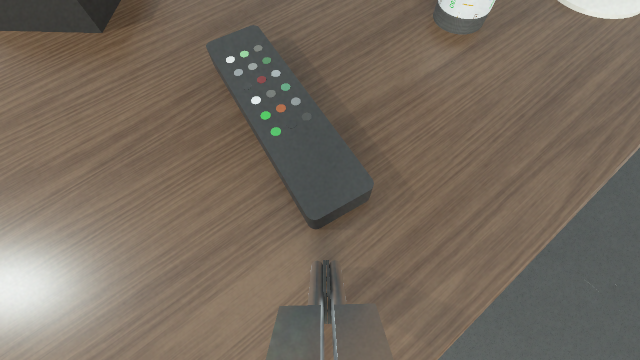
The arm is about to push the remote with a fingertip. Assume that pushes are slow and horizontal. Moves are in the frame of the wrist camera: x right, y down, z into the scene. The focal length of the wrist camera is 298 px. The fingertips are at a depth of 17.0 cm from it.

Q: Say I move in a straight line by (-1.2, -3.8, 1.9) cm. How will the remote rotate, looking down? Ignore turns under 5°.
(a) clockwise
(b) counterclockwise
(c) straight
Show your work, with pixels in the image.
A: The push goes from (326, 273) to (306, 204).
In the image, it goes mostly up.
The center of mass is at (280, 113).
The push's line passes through the center of mass.
Pushing up, through the center of mass, slides it with almost no turn.
Answer: c

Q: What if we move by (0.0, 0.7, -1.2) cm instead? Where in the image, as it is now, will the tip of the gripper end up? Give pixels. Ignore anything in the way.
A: (326, 293)
